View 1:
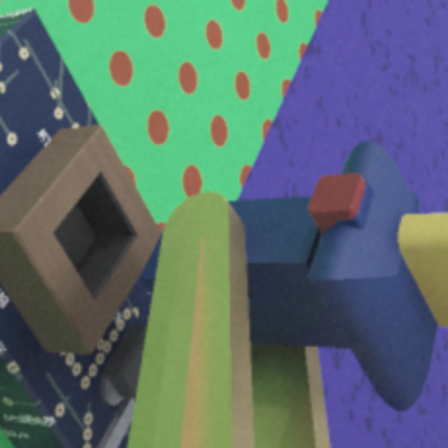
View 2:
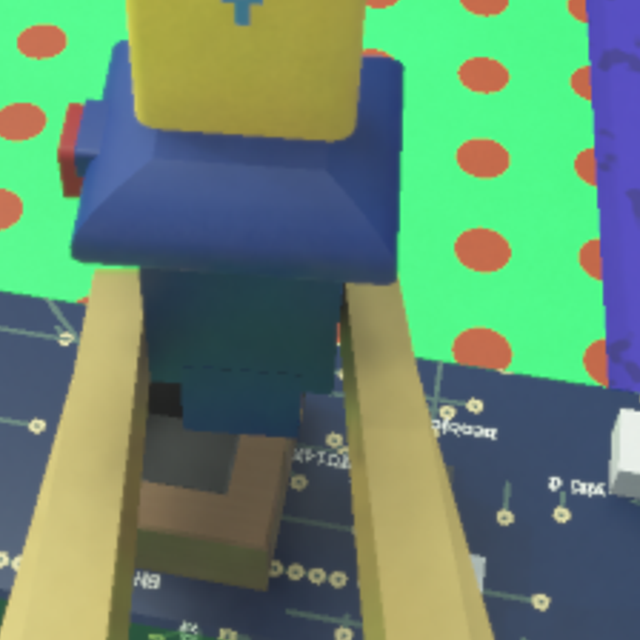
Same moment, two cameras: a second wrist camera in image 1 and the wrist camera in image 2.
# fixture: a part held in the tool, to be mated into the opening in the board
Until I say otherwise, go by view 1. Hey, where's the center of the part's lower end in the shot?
(170, 271)
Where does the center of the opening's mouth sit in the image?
(98, 234)
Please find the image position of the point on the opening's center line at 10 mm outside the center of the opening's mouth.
(148, 232)
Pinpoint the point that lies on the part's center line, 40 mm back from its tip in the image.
(424, 271)
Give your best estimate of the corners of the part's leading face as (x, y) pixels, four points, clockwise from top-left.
(168, 219), (199, 265), (172, 324), (138, 277)
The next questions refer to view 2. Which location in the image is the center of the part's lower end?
(246, 388)
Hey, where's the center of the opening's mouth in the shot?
(176, 428)
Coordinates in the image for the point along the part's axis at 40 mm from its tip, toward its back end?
(246, 108)
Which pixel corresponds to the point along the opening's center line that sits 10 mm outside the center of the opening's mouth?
(172, 375)
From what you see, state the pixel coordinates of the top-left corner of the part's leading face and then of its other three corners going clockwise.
(199, 341), (302, 348), (295, 438), (187, 430)
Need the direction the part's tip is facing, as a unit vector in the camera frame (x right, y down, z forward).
[-0.01, 0.62, 0.79]
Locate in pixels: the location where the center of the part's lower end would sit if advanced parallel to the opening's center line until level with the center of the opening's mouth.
(246, 441)
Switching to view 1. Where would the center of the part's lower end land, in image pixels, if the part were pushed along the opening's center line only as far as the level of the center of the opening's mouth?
(118, 271)
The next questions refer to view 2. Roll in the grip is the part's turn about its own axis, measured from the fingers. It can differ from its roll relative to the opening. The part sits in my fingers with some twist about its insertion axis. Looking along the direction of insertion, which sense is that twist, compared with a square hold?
Clockwise
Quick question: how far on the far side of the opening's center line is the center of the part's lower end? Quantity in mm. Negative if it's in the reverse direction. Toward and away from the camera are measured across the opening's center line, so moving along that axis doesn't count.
-2.0
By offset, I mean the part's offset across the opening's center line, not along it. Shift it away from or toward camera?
Away
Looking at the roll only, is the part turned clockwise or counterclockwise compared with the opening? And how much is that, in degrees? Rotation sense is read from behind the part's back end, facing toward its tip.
counterclockwise, 5.8°
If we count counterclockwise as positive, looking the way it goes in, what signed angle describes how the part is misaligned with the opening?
5.8°
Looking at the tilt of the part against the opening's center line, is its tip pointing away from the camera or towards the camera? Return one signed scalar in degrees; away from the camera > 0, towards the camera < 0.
0.0
